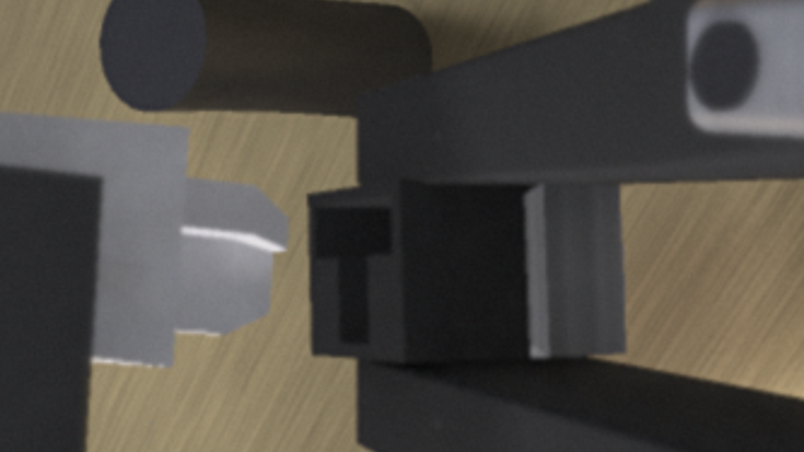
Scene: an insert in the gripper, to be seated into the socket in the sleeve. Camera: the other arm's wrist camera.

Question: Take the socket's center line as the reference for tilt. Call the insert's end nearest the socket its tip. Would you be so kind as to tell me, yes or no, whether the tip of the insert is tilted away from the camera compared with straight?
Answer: No
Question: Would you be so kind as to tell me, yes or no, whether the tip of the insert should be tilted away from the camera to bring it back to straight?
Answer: Yes
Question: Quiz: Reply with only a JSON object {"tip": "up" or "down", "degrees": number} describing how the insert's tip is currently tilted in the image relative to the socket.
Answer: {"tip": "down", "degrees": 6}
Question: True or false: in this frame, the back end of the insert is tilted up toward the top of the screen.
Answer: True
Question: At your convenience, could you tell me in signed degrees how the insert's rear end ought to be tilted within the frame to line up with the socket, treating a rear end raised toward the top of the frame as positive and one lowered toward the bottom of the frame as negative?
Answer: -6°
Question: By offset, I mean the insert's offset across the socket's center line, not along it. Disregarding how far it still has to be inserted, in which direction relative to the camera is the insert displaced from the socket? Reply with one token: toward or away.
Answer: toward
